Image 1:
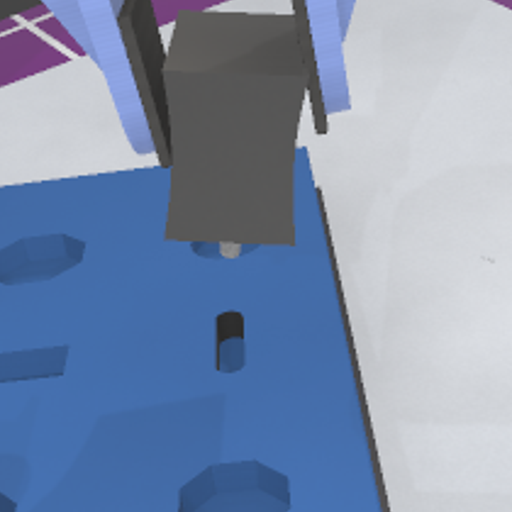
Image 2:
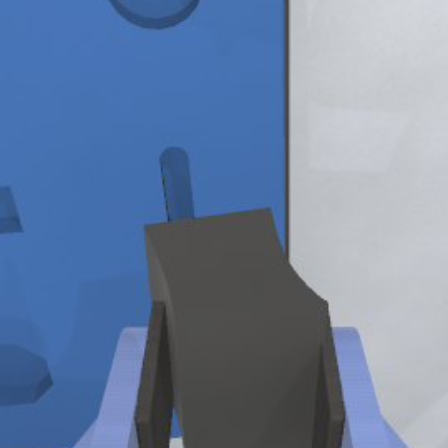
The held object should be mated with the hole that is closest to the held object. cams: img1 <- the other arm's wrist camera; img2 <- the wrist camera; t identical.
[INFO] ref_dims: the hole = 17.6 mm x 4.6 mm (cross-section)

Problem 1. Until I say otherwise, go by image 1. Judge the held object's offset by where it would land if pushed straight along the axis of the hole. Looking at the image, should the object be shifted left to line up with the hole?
Yes
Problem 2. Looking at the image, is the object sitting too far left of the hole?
No
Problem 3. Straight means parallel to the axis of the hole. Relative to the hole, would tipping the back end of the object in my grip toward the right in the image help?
No
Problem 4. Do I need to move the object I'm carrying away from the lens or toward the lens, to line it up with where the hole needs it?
I need to move it away from the lens.
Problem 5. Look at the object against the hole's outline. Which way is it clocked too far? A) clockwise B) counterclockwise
A
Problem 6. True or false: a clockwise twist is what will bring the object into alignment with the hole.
False
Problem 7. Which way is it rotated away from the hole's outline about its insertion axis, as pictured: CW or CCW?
CW
